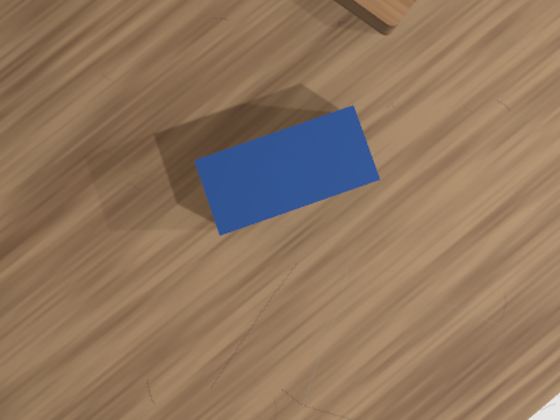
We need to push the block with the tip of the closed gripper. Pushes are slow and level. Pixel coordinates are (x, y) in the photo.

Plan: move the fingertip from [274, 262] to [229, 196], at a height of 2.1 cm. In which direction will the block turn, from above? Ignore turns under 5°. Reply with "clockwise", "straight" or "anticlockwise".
clockwise
